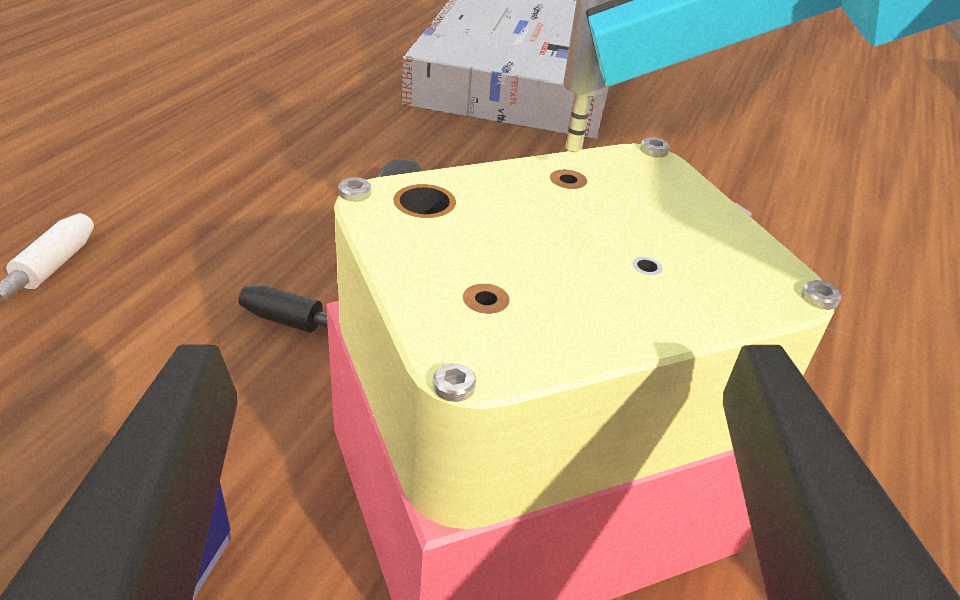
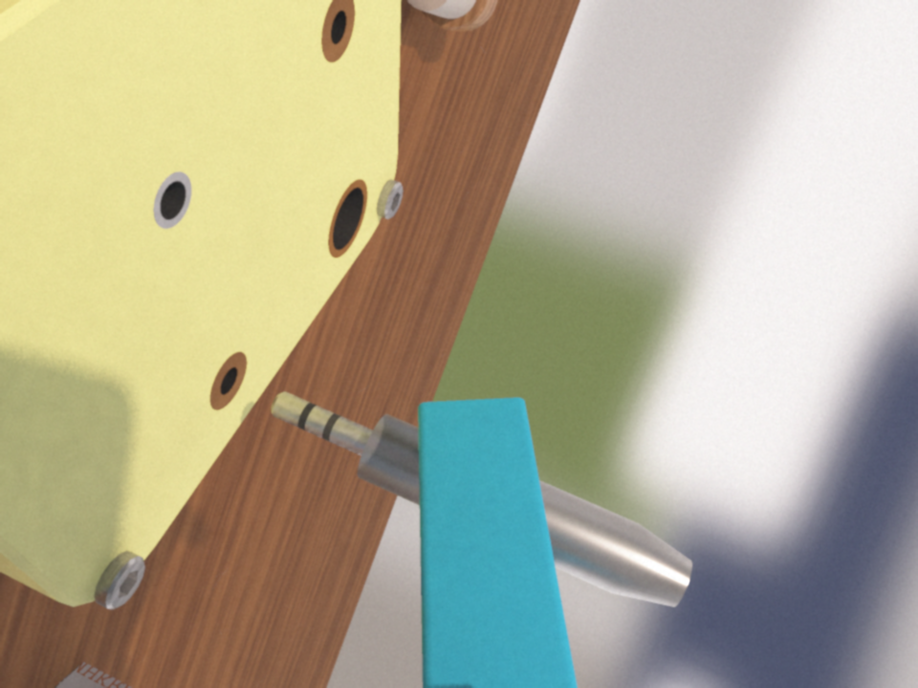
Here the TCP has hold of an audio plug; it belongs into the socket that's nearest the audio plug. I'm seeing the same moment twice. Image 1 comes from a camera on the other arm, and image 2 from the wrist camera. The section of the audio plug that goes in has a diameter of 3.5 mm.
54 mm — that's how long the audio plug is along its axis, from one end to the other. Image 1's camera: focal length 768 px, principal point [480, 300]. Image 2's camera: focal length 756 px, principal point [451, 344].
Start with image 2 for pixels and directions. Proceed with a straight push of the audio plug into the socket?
Yes. It's lined up and straight, so guide it straight in.
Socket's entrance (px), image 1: [568, 179]
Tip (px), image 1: [573, 149]
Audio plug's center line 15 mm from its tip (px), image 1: [585, 81]
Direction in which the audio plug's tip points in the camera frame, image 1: [-0.08, 0.77, 0.63]
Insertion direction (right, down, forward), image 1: [-0.08, 0.77, 0.64]
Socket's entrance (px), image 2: [228, 380]
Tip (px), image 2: [276, 402]
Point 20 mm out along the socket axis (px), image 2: [366, 440]
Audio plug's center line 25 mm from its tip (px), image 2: [453, 481]
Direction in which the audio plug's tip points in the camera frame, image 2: [-0.91, -0.38, 0.17]
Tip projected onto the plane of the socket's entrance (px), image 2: [228, 381]
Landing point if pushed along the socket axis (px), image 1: [568, 178]
